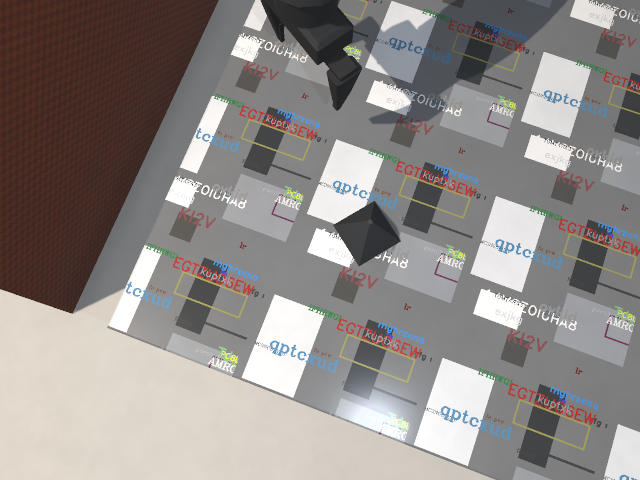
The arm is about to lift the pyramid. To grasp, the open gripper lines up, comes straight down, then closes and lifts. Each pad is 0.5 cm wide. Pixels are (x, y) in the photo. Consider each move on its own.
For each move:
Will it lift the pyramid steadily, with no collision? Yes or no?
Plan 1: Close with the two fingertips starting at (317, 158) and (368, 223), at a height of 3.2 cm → No
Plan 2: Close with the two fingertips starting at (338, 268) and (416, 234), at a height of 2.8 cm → No
